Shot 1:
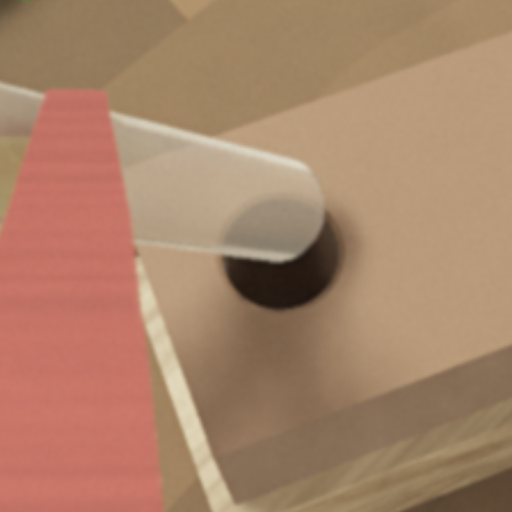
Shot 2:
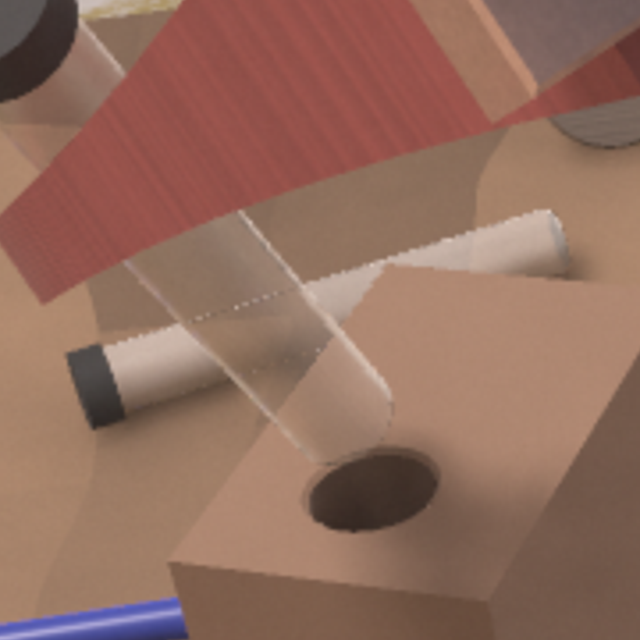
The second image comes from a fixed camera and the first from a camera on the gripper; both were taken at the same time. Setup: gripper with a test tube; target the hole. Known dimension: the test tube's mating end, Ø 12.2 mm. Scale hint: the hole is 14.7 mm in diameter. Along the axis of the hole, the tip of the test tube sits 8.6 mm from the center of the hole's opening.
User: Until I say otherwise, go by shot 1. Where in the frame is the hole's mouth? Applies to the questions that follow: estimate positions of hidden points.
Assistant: (280, 252)
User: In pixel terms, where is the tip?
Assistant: (283, 210)
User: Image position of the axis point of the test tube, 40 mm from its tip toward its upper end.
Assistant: (73, 170)
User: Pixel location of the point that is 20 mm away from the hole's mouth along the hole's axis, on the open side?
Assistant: (275, 198)
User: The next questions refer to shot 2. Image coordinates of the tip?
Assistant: (344, 418)
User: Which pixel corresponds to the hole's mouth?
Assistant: (371, 488)
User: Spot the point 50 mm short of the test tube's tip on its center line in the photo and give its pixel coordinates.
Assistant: (165, 216)
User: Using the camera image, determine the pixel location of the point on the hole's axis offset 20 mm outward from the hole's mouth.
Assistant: (338, 344)
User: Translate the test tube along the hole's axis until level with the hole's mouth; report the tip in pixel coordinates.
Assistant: (358, 479)
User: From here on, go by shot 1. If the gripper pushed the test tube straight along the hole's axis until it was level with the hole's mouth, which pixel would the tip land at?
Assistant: (284, 232)
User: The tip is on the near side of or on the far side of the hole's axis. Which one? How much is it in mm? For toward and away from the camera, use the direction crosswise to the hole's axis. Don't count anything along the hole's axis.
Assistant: Far side, 3 mm
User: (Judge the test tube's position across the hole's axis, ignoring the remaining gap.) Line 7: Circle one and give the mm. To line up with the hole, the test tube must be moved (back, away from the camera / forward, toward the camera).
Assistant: Forward, toward the camera, 3 mm
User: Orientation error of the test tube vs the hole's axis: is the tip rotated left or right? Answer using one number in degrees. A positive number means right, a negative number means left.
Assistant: 29
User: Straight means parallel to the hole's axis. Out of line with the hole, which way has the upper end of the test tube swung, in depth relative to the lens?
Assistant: Toward the lens
